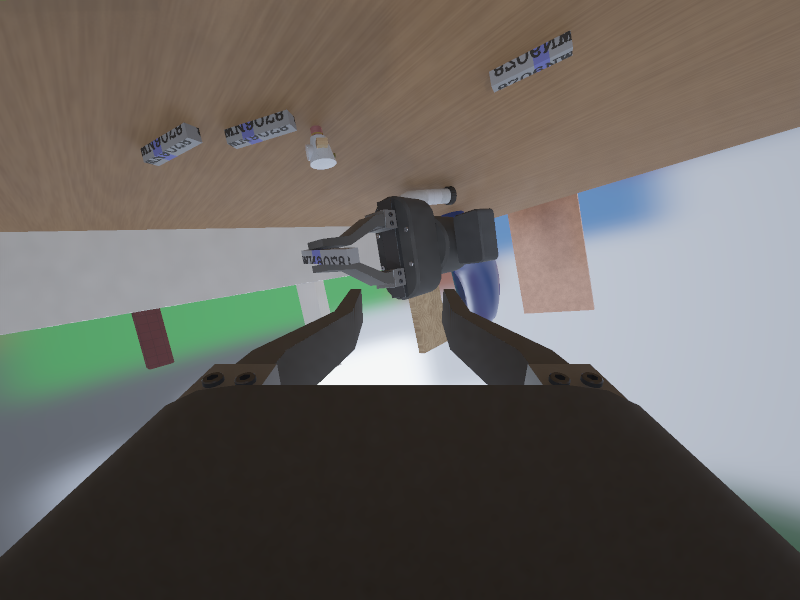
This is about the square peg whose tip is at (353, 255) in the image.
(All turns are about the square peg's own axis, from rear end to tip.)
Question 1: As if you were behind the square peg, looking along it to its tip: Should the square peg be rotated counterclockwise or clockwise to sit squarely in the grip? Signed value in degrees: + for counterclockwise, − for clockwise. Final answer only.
4
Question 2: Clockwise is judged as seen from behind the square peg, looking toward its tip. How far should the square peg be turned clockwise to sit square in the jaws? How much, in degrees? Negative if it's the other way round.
-4
